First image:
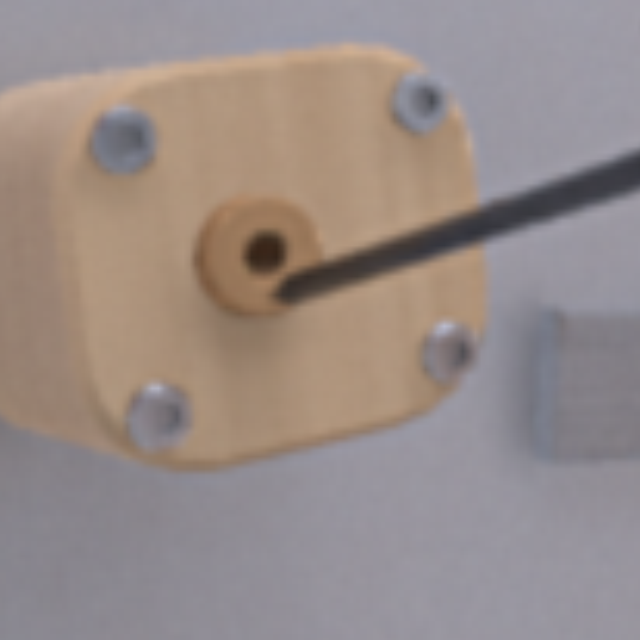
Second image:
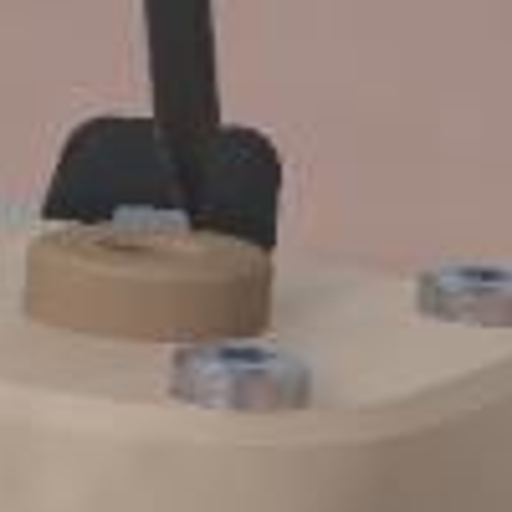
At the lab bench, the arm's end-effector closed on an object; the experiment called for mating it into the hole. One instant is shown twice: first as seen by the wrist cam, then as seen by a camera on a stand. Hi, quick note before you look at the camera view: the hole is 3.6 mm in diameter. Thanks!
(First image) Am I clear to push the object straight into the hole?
No. Swing the object's rear end 12° toward the bottom of the picture and 2° toward the viewer, pivoting on its tip. Shift the object 3.2 mm toward the top of the picture and 0.5 mm toward the viewer. Then push it straight in.

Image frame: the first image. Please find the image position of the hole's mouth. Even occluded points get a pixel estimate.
[267, 256]

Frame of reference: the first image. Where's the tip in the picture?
[270, 297]

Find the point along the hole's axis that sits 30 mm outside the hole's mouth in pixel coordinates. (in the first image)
[453, 267]

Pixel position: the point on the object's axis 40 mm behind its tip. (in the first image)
[561, 197]

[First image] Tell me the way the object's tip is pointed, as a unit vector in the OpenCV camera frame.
[-0.65, 0.24, 0.72]

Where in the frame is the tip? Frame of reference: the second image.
[196, 231]

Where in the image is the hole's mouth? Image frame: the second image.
[151, 245]

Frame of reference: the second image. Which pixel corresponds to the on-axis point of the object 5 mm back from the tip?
[185, 107]

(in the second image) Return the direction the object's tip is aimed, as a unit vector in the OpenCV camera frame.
[0.12, 0.87, 0.48]

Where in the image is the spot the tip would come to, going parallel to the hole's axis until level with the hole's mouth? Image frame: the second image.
[195, 235]

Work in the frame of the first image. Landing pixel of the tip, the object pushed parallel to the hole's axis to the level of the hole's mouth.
[269, 297]

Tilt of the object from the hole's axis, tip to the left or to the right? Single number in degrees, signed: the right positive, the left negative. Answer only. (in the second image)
+9

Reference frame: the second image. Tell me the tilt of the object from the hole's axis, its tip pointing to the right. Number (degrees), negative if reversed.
+9
